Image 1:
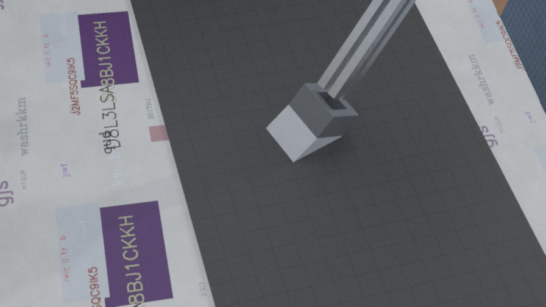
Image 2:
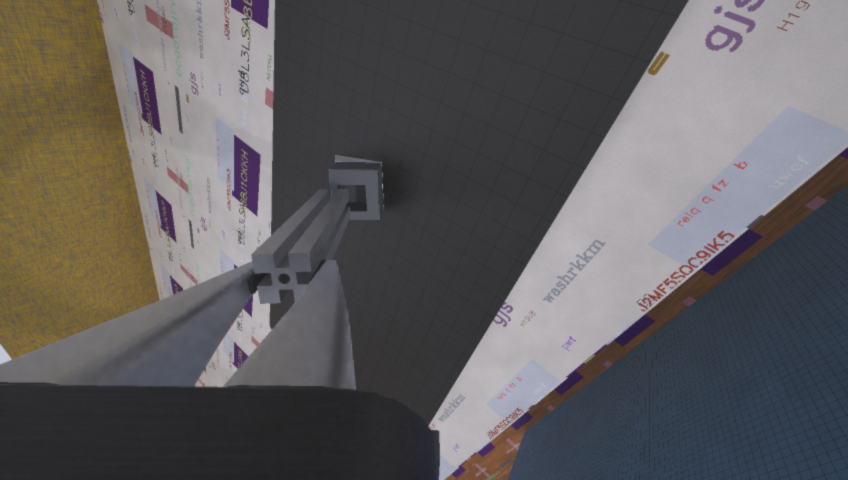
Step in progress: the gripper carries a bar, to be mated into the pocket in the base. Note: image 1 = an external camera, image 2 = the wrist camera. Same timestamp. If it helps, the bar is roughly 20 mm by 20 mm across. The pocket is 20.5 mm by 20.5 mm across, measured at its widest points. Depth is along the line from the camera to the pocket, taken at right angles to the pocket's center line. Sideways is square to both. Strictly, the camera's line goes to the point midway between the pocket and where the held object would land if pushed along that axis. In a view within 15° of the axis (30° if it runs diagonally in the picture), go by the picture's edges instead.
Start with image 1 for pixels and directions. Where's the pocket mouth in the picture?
(332, 100)
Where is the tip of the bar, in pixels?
(332, 91)
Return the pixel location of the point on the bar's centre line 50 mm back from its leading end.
(367, 40)
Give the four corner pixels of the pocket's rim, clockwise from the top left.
(317, 92), (332, 91), (347, 109), (332, 109)
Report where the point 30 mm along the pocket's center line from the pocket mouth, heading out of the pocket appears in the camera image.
(353, 73)
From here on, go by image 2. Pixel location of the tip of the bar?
(335, 203)
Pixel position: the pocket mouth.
(352, 198)
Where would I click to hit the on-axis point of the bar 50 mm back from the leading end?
(321, 223)
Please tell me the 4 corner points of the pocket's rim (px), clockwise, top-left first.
(337, 184), (365, 185), (367, 211), (340, 211)
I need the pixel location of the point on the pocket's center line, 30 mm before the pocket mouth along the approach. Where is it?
(343, 213)
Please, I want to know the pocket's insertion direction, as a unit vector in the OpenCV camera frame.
[0.01, -0.44, 0.90]
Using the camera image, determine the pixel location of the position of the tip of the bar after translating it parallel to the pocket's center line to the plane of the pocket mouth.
(338, 198)
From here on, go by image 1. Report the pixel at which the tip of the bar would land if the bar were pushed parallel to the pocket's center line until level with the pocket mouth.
(325, 101)
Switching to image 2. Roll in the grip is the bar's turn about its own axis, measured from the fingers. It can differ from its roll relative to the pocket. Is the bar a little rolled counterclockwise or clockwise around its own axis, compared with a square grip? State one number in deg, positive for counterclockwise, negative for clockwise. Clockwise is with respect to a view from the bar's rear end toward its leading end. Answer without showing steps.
0
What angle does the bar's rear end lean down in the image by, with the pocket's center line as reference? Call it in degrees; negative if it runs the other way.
-6
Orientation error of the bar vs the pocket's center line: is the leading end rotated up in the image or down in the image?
down
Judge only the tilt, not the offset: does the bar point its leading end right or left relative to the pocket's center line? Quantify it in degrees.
left, 6°
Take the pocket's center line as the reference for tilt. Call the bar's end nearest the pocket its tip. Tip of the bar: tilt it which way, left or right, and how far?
6° to the right
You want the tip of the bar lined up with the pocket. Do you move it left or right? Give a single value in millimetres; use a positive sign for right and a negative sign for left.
10.2
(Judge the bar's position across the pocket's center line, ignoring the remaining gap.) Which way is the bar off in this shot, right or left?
It's off to the left.
